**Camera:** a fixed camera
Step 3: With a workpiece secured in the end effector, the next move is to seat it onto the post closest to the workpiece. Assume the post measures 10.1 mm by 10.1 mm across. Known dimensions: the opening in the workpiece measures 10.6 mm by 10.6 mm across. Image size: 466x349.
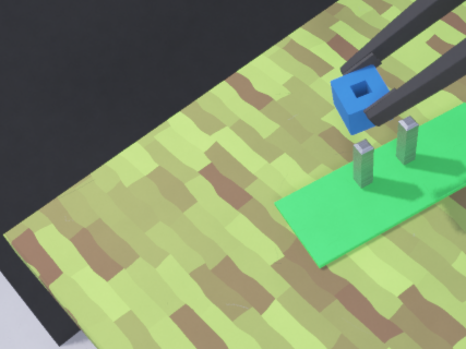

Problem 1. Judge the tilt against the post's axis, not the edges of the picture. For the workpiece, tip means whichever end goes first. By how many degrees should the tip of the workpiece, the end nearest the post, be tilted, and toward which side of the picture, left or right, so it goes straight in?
4° to the left

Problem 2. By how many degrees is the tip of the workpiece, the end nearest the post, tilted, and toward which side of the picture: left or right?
4° to the right

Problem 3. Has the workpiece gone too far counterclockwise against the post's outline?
No

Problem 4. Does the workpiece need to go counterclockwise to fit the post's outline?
Yes

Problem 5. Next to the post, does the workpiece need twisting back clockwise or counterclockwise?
counterclockwise
